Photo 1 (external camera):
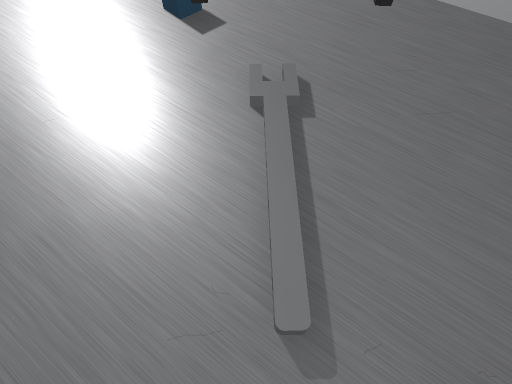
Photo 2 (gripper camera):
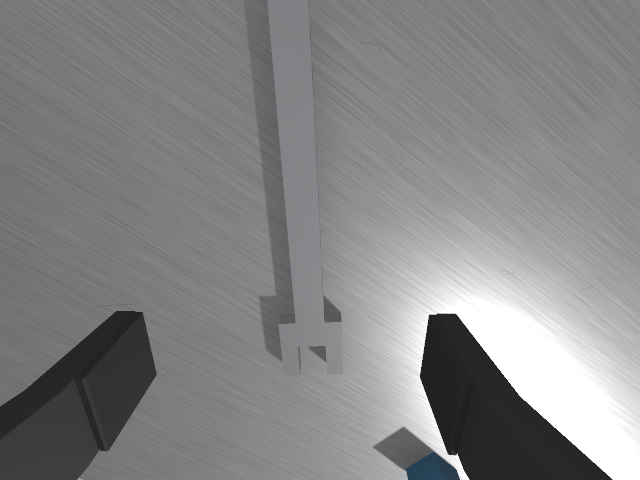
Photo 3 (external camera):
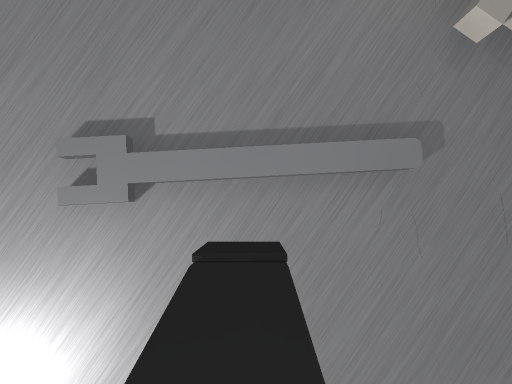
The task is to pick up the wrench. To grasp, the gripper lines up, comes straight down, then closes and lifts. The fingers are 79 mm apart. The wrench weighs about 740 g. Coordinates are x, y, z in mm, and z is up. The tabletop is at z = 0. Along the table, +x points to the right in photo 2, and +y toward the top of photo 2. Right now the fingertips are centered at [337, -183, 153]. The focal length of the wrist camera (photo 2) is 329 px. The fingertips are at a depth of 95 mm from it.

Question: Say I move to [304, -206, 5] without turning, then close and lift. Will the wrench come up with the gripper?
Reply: No

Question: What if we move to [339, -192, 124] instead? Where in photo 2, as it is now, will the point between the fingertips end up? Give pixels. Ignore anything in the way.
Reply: [299, 313]

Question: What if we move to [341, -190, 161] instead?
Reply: [297, 384]

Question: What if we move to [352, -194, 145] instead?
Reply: [335, 354]

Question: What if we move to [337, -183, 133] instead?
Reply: [292, 306]
